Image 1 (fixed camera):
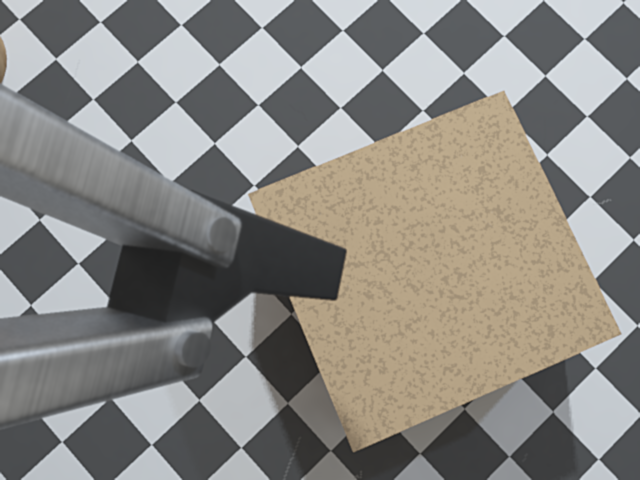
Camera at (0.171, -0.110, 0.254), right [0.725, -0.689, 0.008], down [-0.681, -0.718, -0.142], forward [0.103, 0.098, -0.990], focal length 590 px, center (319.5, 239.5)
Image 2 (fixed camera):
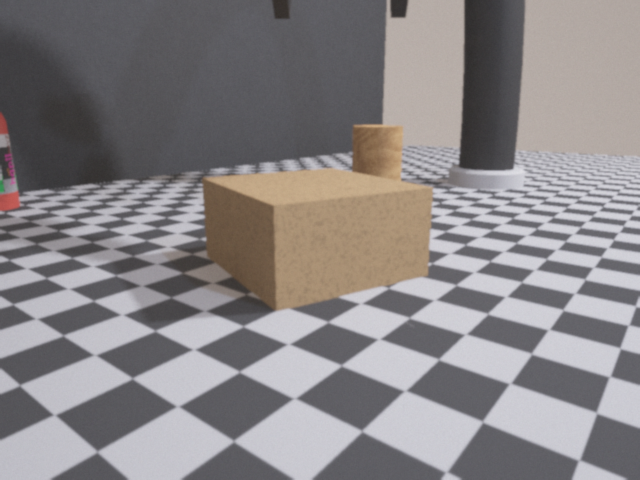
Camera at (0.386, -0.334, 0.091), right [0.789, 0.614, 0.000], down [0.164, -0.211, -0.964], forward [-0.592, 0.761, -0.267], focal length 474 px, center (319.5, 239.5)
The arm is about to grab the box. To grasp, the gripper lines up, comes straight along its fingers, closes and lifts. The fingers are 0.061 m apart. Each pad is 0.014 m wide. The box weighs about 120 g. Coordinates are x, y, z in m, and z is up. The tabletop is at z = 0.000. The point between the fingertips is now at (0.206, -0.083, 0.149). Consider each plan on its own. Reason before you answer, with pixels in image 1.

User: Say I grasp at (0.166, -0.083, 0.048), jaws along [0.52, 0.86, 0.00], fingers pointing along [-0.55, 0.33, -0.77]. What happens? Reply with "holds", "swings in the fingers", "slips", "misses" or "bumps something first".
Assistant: Open fingertips: (235, 191) and (269, 362)
Their height above the table: 0.048 m
Way in: clear.
The fingers overlap it by 0.008 m from their tips.
They meet a corner or a slope.
That's too steep for friction to hold.
Answer: slips

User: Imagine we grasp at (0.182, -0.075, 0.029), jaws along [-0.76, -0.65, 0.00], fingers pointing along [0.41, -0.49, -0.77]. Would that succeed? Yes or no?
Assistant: Open fingertips: (263, 316) and (282, 161)
Their height above the table: 0.029 m
Way in: clear.
The fingers overlap it by 0.022 m from their tips.
They meet a corner or a slope.
That's too steep for friction to hold.
Answer: No
